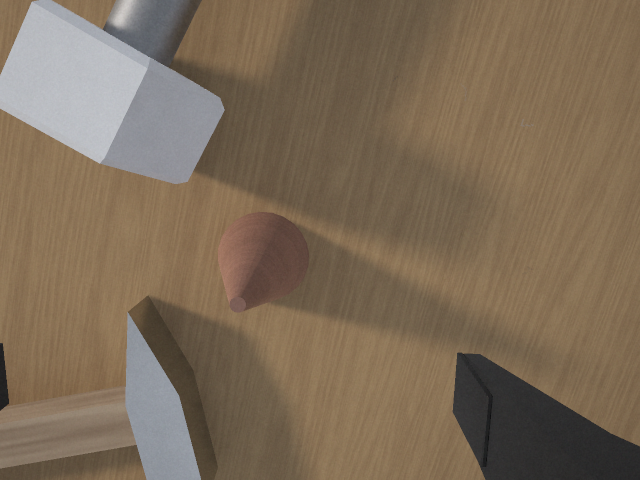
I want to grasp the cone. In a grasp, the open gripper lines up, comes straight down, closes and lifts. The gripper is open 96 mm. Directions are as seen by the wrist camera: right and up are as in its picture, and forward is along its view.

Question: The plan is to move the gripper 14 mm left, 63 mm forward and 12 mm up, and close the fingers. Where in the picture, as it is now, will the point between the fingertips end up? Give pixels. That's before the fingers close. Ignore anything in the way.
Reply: (224, 289)

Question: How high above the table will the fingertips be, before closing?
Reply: 52 mm

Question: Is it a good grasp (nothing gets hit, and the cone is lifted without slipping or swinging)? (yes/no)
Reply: yes
